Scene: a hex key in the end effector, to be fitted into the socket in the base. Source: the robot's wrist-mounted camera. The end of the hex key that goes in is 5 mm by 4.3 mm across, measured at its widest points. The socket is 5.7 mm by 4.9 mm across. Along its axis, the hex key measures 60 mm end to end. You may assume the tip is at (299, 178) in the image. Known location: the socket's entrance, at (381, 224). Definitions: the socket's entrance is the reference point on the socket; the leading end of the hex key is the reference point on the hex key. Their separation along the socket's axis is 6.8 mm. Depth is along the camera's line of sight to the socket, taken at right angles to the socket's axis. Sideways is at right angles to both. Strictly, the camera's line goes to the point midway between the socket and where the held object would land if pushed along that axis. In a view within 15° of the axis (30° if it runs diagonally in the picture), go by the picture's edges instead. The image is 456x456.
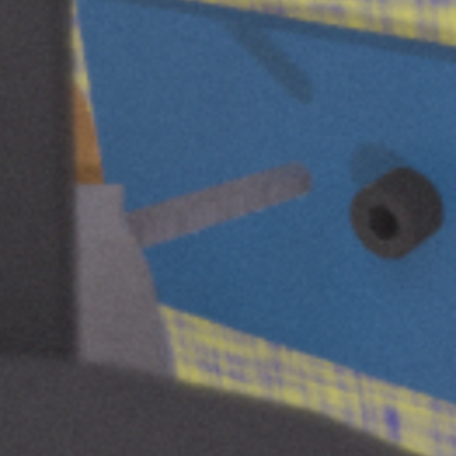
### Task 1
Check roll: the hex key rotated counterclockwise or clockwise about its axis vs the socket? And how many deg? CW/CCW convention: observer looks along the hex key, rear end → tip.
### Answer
Unclear from this view: probably between 6° clockwise and 25° counterclockwise. I'd look again from closer, or from another side.
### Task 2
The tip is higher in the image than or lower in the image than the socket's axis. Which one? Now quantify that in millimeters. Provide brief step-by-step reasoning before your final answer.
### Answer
Tip at (299, 178), socket at (381, 224)
Gap along the axis ≈ 6.8 mm
Pushed straight in, it lands at (331, 158)
Its miss has a component of 82.4 px toward the top of the picture
Scale that way ≈ 7.57 px/mm
Offset = 82.4 / 7.57 = 10.9 mm
Final answer: 10.9 mm higher
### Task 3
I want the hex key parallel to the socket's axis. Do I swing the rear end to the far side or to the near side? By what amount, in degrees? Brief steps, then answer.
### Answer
Tip at (299, 178)
20 mm back along its center line: (193, 212)
If it were straight, that would be at (198, 243)
The difference has a component of 10.9 px to the near side
At about 5.21 px/mm, that's 10.9 / 5.21 = 2.1 mm
Its rear end leans asin(2.1 / 20) = 6° that way, so its tip points to the far side
Final answer: 6° to the far side
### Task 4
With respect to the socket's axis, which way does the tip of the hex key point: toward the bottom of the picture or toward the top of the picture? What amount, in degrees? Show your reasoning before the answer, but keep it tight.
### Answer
Tip at (299, 178)
20 mm back along its center line: (193, 212)
If it were straight, that would be at (198, 243)
The difference has a component of 27.8 px toward the top of the picture
At about 8.25 px/mm, that's 27.8 / 8.25 = 3.4 mm
Its rear end leans asin(3.4 / 20) = 10° that way, so its tip points toward the bottom of the picture
Final answer: 10° down
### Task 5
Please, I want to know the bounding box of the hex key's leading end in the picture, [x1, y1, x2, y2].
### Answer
[286, 160, 312, 196]
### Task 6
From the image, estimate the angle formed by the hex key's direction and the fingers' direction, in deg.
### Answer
46
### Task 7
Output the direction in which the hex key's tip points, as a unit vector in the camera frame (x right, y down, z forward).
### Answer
[0.67, -0.20, 0.72]
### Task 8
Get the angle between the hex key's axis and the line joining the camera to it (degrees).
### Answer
42
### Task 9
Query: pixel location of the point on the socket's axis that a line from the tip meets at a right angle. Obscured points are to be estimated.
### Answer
(350, 245)
